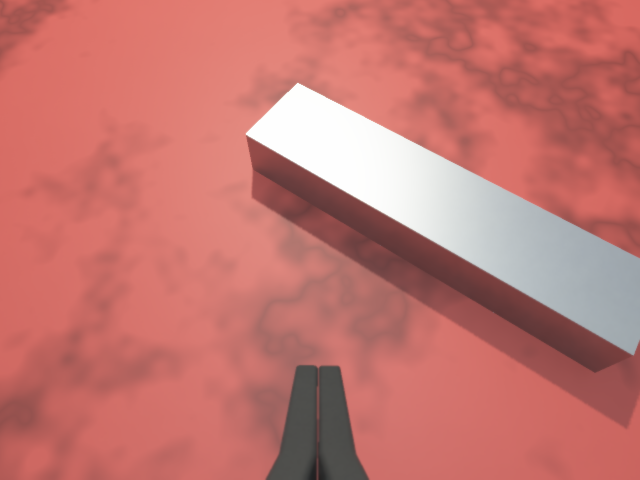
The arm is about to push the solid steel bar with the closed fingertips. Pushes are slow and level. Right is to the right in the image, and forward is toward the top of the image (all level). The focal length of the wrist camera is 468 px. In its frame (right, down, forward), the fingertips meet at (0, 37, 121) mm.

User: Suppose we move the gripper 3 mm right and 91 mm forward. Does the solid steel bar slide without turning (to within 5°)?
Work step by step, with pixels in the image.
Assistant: The push goes from (318, 382) to (327, 118).
In the image, it goes mostly up.
The center of mass is at (431, 213).
The push's line passes left of the center of mass.
Pushing up, left of the center of mass, turns it clockwise.
Answer: No
